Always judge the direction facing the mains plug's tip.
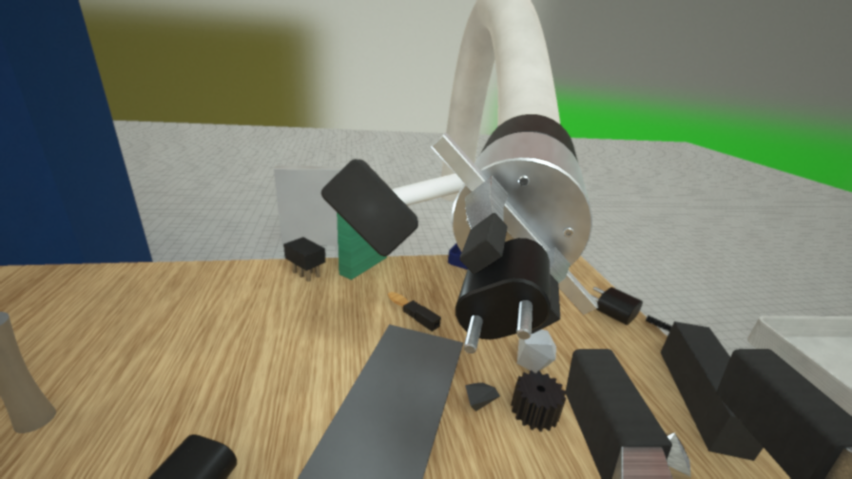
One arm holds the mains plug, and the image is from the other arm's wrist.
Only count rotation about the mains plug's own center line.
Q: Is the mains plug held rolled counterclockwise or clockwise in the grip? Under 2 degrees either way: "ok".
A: clockwise

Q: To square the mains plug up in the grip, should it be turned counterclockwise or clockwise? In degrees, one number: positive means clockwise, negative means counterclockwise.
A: -14
